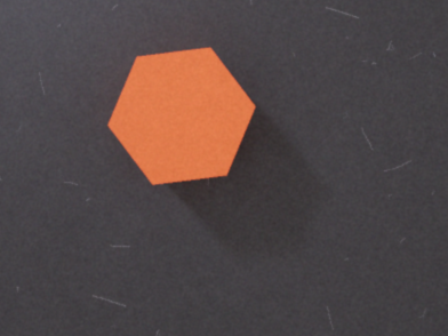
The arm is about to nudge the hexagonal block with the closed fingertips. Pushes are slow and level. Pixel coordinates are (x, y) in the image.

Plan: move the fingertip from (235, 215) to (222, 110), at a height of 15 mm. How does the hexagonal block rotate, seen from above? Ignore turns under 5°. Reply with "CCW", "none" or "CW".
CCW
